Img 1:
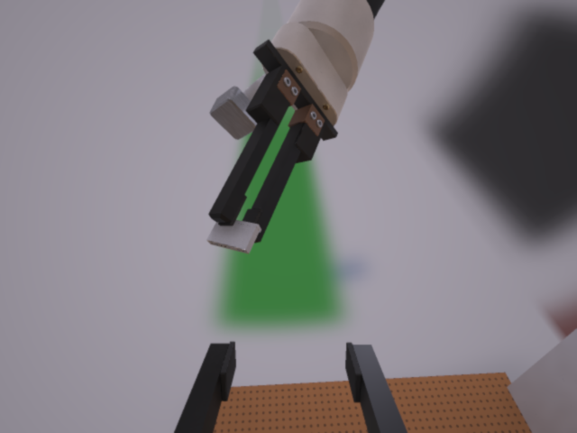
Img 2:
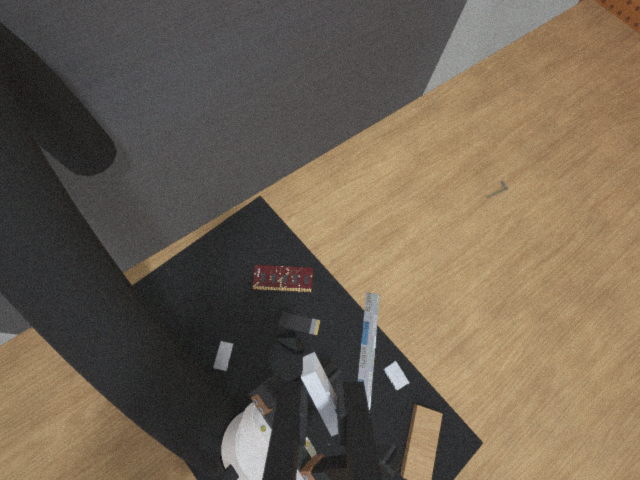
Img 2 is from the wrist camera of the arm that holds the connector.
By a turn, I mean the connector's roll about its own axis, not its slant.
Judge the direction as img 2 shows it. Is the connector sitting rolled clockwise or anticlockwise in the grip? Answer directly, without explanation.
Anticlockwise

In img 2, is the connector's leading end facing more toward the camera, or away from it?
Away
